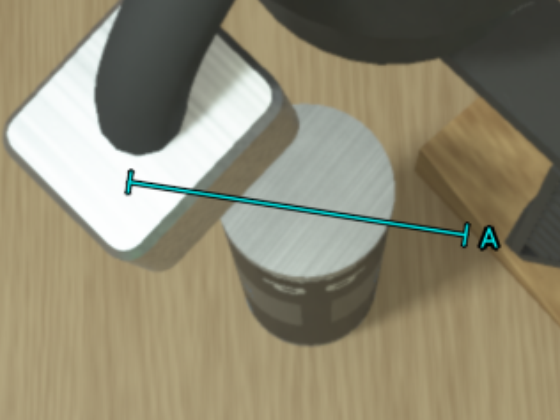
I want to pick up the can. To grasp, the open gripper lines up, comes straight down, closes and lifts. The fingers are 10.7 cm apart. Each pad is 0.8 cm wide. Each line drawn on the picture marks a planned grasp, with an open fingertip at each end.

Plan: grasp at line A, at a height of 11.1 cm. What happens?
It's held firmly, and lifts cleanly.
